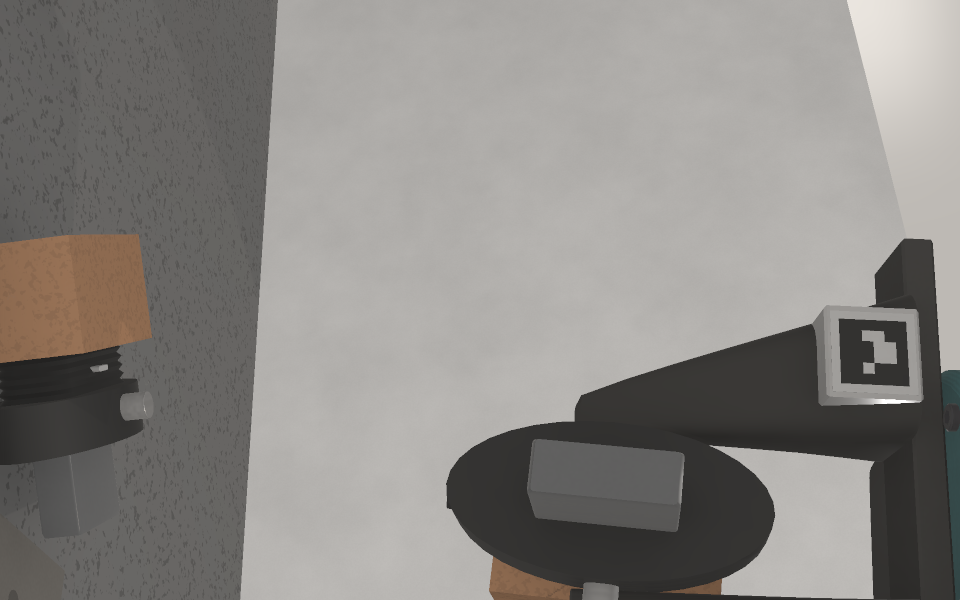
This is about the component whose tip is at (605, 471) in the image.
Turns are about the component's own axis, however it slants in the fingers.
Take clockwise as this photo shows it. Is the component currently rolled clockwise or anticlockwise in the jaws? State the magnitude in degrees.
Clockwise, 4 deg
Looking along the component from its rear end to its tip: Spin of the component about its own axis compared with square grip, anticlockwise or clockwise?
Anticlockwise
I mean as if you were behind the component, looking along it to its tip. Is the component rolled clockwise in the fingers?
No
